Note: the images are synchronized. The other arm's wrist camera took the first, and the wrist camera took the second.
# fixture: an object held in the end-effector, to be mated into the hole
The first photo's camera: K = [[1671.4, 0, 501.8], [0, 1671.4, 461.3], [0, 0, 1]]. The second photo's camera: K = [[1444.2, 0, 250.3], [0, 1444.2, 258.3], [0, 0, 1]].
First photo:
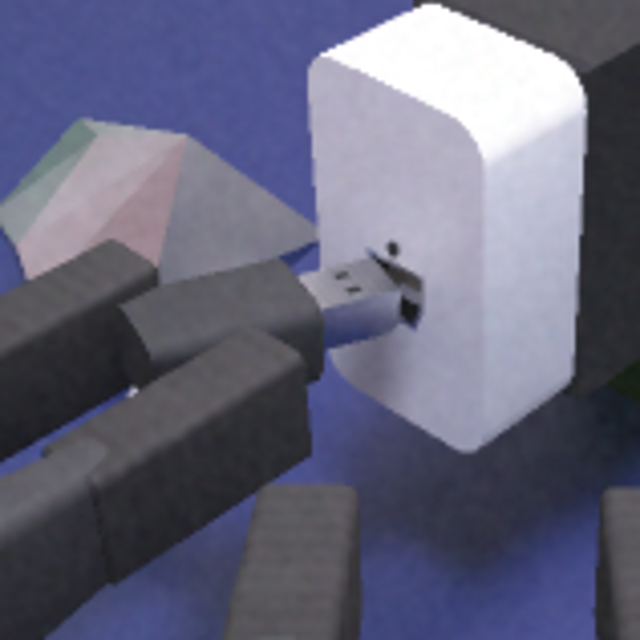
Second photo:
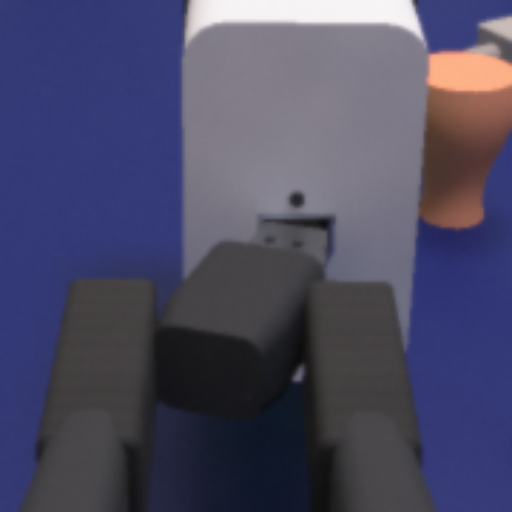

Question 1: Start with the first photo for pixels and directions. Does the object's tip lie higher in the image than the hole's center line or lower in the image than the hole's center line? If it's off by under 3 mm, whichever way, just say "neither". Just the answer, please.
neither
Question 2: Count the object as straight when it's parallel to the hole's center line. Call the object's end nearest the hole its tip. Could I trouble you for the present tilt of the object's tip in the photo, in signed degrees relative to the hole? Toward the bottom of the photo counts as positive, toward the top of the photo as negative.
+15.9°
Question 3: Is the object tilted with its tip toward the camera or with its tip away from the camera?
It's tilted 10.6° with its tip toward the camera.
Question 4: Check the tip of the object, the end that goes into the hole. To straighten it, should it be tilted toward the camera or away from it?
Away from it
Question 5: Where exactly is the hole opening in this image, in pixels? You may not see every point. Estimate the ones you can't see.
(395, 291)
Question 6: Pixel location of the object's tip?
(387, 296)
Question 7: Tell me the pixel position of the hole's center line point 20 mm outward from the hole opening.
(280, 362)
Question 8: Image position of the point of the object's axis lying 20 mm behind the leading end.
(241, 333)
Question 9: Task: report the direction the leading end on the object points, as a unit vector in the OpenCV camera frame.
[0.87, -0.27, 0.42]
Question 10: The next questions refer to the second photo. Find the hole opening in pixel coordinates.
(295, 245)
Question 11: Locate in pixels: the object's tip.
(295, 251)
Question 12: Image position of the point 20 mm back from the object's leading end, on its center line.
(246, 319)
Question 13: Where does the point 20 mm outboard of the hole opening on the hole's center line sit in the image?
(301, 327)
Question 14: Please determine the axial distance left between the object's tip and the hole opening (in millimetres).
1.6 mm
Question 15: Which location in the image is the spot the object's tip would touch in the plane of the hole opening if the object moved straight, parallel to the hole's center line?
(295, 245)
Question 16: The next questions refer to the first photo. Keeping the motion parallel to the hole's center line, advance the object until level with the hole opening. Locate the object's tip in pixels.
(395, 291)
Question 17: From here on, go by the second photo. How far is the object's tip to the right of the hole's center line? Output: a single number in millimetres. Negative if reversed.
0.0
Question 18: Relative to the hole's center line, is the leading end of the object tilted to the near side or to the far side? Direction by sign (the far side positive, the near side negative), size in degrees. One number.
5.9
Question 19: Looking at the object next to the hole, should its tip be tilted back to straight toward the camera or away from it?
Its tip should be tilted back toward the camera.
